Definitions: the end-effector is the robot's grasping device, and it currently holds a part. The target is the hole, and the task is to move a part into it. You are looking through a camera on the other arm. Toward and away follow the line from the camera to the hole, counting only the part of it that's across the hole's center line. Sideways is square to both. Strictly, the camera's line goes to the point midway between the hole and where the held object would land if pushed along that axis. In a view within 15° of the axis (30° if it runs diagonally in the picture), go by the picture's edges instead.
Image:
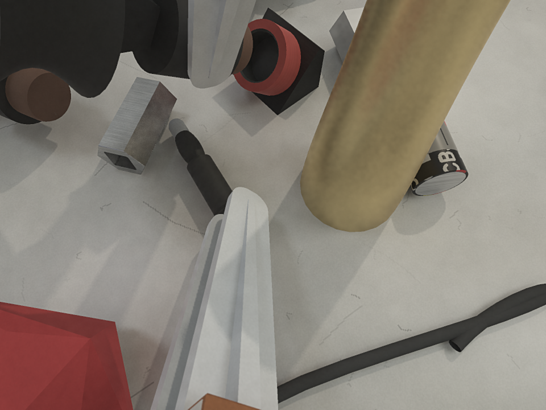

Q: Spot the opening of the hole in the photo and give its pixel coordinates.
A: (257, 56)

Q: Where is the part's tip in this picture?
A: (235, 47)

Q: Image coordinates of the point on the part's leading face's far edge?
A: (219, 41)

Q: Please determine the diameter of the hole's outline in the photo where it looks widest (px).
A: 51 px

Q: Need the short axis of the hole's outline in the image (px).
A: 37 px

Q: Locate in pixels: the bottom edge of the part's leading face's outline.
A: (229, 72)

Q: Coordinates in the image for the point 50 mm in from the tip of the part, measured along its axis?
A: (140, 22)

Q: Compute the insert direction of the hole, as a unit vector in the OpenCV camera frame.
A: [0.54, -0.15, 0.83]

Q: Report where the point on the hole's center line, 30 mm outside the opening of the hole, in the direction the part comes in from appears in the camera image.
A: (219, 41)

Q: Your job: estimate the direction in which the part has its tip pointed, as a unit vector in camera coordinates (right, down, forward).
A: [0.63, -0.18, 0.76]

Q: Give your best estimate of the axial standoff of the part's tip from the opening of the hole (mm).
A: 19 mm

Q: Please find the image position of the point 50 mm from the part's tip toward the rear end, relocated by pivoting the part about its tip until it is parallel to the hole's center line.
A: (148, 13)

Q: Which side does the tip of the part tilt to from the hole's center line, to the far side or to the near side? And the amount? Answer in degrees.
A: near side, 5°

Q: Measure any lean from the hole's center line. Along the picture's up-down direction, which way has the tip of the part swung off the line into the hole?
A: Upward

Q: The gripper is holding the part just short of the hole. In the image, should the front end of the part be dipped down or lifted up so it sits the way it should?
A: down
